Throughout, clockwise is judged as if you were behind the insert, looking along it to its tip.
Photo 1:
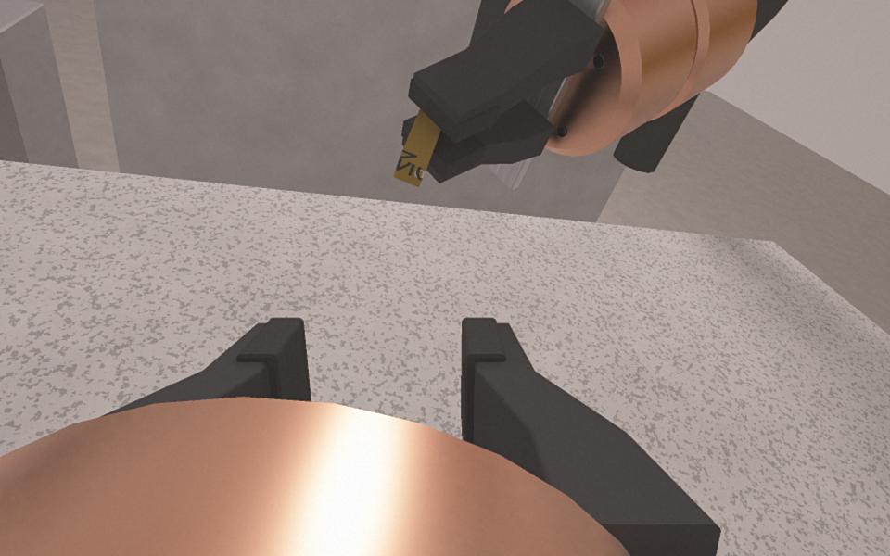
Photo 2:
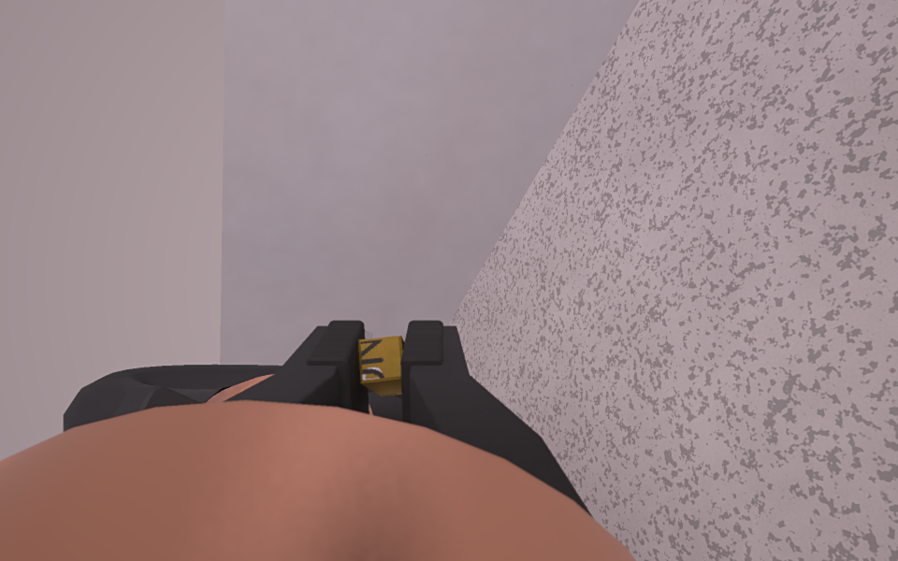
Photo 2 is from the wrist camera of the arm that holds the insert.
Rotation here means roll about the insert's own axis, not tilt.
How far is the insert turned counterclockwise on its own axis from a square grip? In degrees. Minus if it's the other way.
6
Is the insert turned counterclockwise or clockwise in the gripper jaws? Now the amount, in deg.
Counterclockwise, 6 deg
